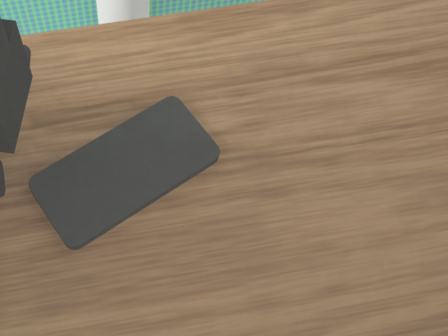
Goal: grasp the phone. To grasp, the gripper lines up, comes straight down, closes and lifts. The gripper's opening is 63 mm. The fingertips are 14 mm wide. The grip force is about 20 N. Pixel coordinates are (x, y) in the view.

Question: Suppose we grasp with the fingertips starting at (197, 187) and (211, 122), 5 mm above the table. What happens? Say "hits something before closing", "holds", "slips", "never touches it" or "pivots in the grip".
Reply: slips
